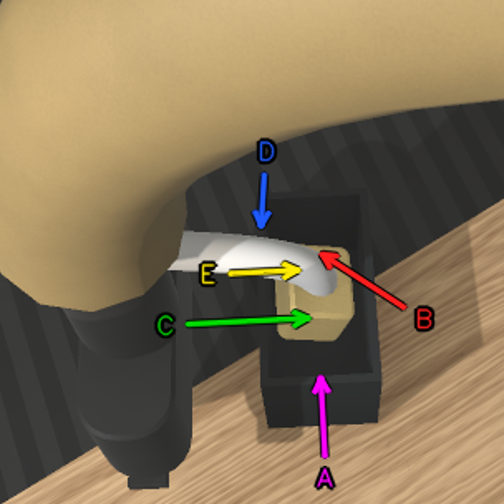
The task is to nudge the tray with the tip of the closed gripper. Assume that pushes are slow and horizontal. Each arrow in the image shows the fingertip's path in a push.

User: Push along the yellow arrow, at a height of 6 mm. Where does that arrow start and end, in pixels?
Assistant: From (230, 273) to (297, 270)

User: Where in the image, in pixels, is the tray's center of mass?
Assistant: (317, 313)

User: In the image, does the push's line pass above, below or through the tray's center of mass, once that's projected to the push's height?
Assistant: Above it

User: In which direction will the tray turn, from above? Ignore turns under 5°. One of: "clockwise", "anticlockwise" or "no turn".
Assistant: clockwise
